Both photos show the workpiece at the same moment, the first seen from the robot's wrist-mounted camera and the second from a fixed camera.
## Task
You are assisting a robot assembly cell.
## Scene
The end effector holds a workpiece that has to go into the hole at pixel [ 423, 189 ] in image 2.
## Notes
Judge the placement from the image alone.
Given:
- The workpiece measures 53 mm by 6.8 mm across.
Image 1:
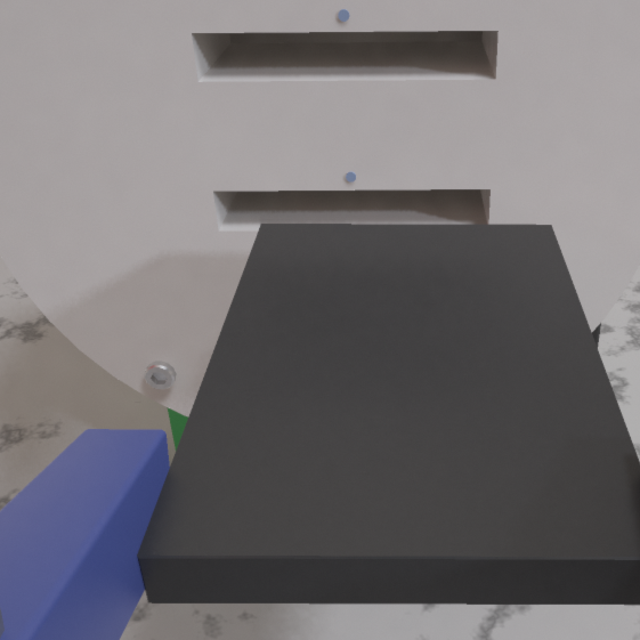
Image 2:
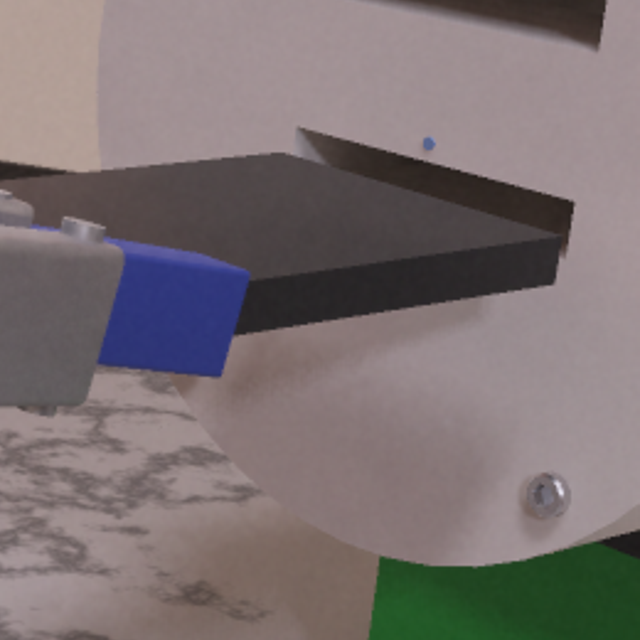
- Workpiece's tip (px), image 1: (406, 240)
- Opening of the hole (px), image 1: (352, 210)
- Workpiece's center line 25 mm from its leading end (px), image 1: (406, 305)
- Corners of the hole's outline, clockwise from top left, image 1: (213, 191), (490, 189), (488, 229), (218, 231)
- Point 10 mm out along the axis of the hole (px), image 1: (349, 230)
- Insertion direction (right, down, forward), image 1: [0.00, -0.53, 0.85]
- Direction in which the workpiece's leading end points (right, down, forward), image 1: [0.00, -0.53, 0.85]
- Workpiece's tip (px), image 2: (411, 214)
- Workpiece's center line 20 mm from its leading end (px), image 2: (314, 227)
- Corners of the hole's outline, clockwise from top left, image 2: (296, 126), (574, 201), (565, 259), (290, 178)
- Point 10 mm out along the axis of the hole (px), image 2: (377, 194)
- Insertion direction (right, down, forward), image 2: [0.81, -0.13, 0.56]
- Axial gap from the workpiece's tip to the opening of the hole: 15 mm
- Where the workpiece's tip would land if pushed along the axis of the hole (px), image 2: (478, 205)
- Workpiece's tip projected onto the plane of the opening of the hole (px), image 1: (406, 210)
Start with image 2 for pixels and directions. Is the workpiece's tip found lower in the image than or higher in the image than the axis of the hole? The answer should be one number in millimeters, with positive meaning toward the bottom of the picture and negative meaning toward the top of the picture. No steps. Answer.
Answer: +3
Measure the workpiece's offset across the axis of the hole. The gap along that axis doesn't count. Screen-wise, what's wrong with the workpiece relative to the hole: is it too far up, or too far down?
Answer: It's too far down on the screen.
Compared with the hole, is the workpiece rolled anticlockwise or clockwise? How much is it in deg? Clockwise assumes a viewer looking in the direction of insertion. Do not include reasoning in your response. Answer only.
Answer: 1° clockwise
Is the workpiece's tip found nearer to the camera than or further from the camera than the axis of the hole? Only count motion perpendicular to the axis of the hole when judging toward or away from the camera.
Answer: Nearer
